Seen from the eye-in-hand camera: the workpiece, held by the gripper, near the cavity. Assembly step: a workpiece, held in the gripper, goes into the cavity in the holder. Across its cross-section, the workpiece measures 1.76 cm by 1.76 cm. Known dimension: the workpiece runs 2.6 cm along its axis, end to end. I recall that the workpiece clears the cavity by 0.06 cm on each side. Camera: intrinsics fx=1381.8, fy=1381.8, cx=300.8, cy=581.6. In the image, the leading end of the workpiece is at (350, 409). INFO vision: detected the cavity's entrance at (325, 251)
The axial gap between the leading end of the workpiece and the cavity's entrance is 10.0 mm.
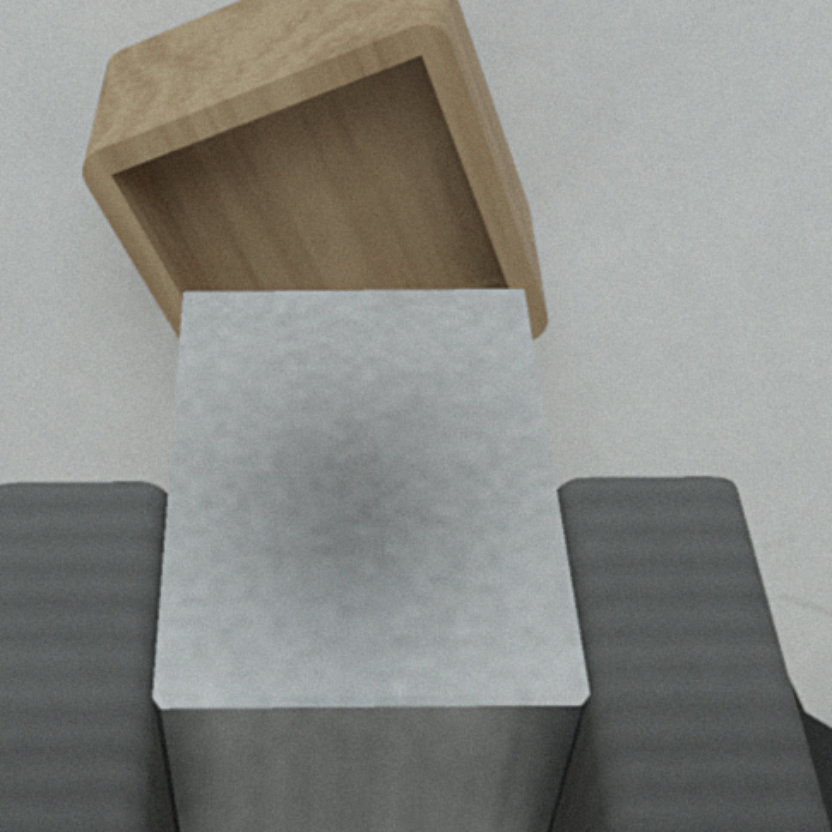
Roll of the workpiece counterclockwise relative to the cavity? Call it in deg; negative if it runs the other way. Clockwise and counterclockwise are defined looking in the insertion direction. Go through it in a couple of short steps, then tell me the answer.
Across its leading end, its midline runs from (195, 410) to (505, 408)
Matched to the cavity, that would run from (210, 452) to (499, 363)
So it's rolled about 22° clockwise
Answer: -22

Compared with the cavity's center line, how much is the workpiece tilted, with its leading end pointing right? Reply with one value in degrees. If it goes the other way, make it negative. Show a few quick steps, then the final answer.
Leading end at (350, 409)
20 mm back along its center line: (361, 702)
If it were straight, that would be at (352, 685)
The difference has a component of 9.5 px right
At about 21.06 px/mm, that's 9.5 / 21.06 = 0.5 mm
Its tail end leans asin(0.5 / 20) = 1° that way, so its leading end points left
Answer: -1

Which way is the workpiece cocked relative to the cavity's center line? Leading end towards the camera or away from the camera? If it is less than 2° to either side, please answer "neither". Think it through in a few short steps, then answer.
If it were straight, the workpiece would be seen about 40° from end-on
It's seen about 44° from end-on
Its tail end leans 44 - 40 = 4° away from the camera, so its leading end points towards the camera
Answer: Towards

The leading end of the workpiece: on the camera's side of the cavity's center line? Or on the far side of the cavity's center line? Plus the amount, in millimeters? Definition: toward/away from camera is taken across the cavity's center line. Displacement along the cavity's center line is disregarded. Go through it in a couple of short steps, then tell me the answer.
Leading end at (350, 409), cavity at (325, 251)
Gap along the axis ≈ 10.0 mm
Pushed straight in, it lands at (349, 304)
Its miss has a component of 53.1 px away from the camera
Scale that way ≈ 13.8 px/mm
Offset = 53.1 / 13.8 = 3.8 mm
Answer: 3.8 mm to the far side
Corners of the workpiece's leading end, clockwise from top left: (183, 288), (523, 285), (489, 511), (205, 513)
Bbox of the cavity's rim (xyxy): [110, 54, 521, 409]
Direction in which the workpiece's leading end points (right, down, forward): [0.00, -0.78, 0.62]
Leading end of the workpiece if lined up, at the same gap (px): (323, 355)
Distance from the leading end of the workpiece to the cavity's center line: 4.1 mm
